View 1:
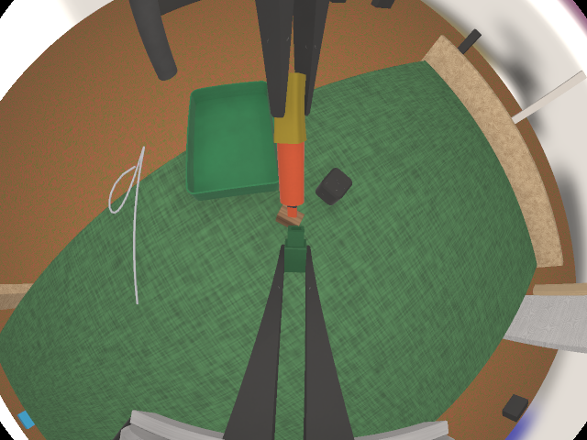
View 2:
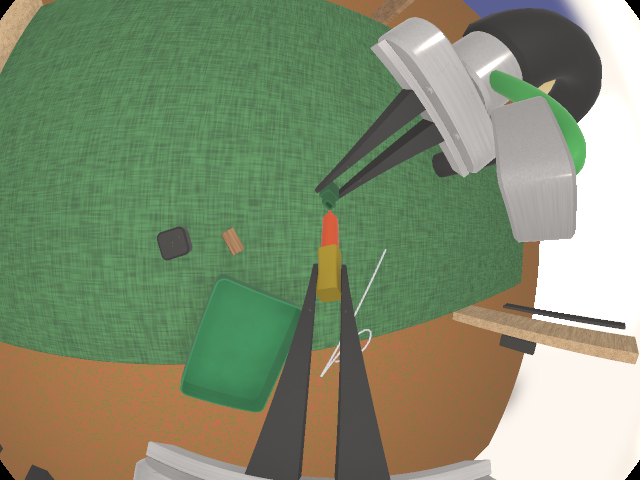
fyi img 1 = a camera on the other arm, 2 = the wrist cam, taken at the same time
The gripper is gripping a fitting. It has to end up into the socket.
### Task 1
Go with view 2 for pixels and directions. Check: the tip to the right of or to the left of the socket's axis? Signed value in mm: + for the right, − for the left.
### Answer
1.2
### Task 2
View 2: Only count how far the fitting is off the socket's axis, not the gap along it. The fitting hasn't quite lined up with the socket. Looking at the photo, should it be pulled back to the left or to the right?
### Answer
It should be pulled back to the left.
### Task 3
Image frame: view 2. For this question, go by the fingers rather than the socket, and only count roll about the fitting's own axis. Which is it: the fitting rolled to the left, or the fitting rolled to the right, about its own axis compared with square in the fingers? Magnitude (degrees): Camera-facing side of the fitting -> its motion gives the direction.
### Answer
Hard to tell from this view: probably between 26° left and 5° right. I'd look again from closer, or from another side.
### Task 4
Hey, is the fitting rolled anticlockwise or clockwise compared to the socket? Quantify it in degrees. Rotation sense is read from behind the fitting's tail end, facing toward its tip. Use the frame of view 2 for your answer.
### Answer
Unclear from this view: somewhere between 31° clockwise and 0°. I'd look again from closer, or from another side.
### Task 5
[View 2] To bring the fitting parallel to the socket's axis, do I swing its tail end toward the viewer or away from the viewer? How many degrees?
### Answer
Toward, 2°
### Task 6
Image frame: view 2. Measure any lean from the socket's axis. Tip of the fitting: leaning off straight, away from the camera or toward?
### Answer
Toward
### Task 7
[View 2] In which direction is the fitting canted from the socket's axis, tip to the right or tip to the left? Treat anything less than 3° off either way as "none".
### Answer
none
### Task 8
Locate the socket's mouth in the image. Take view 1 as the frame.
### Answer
[296, 228]
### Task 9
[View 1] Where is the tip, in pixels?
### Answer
[292, 216]
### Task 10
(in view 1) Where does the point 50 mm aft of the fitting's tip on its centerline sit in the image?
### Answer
[289, 94]
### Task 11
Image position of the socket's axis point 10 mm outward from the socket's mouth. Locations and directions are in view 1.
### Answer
[296, 208]
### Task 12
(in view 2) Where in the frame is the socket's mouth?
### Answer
[328, 204]
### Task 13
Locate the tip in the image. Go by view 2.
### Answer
[330, 212]
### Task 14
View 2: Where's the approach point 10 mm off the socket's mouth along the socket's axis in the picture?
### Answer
[328, 214]
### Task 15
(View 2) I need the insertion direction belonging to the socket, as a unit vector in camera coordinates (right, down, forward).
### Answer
[0.06, -0.67, 0.74]
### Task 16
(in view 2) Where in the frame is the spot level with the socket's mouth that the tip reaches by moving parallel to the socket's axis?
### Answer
[330, 206]
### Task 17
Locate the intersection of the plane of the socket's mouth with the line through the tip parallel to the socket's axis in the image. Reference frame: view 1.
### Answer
[292, 228]
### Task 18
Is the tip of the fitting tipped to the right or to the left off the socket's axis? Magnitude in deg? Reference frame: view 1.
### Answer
Right, 2°
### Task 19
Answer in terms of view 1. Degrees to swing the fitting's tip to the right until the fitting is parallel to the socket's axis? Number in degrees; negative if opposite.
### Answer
-2
